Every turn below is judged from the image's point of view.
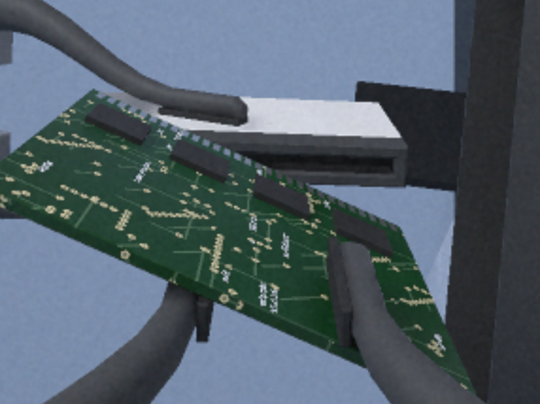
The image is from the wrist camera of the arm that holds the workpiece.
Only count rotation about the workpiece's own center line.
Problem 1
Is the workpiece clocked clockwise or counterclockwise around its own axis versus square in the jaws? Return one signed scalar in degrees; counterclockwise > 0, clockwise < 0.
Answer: -22
